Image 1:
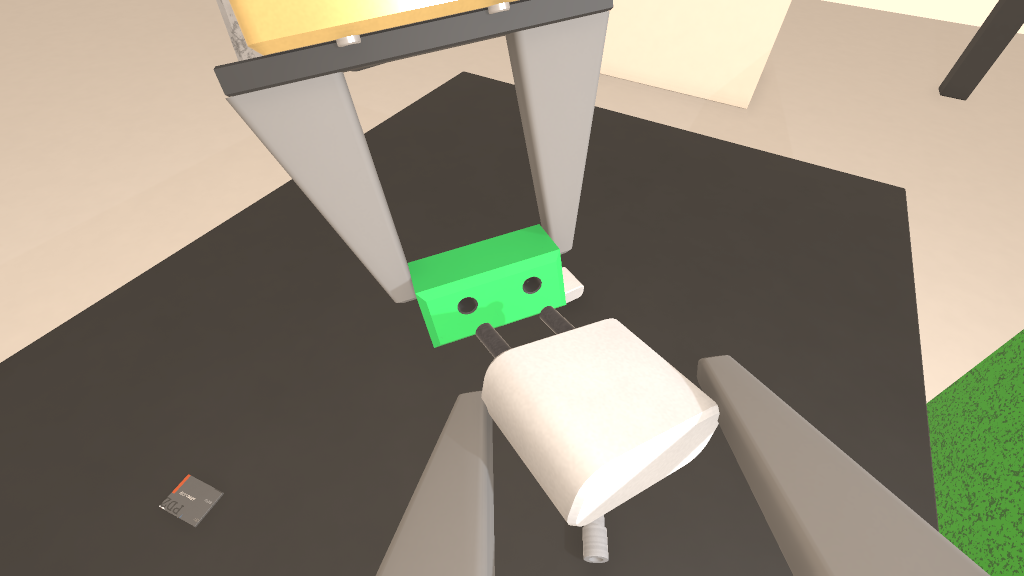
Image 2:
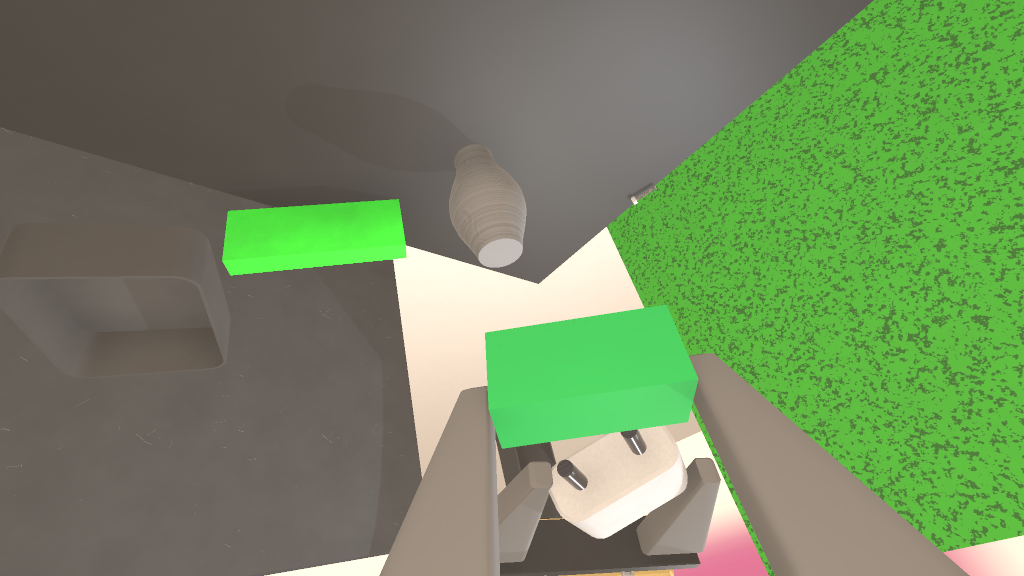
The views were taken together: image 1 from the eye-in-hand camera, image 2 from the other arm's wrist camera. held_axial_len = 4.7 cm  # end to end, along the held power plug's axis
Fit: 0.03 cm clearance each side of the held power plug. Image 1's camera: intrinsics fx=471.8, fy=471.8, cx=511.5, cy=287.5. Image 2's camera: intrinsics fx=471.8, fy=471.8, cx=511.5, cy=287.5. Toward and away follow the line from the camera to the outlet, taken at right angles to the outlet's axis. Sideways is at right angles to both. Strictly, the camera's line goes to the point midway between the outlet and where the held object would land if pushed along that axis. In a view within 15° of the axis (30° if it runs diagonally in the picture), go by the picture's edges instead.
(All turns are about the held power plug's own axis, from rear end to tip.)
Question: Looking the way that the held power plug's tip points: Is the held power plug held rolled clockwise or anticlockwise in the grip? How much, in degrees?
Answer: clockwise, 20°
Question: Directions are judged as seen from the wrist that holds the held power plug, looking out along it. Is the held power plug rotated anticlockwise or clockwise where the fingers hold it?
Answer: clockwise
